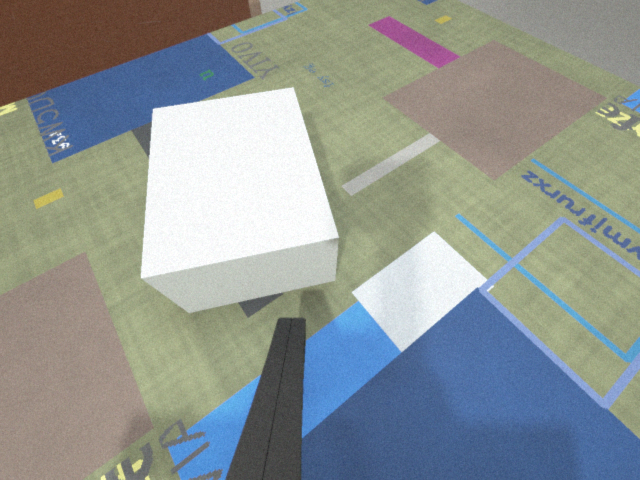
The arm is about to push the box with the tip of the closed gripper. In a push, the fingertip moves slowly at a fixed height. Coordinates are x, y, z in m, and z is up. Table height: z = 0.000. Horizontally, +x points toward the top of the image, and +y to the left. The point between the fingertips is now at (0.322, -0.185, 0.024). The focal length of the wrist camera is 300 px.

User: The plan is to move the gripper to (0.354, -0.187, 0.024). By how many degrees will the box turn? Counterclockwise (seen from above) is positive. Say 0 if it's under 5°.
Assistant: 9

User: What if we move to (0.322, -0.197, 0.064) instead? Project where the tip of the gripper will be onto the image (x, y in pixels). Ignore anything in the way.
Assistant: (338, 272)

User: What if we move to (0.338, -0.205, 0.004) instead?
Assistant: (350, 296)

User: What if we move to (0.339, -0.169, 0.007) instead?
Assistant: (256, 293)

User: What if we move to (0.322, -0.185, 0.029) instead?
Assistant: (289, 321)

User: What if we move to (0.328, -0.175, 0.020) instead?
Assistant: (263, 310)
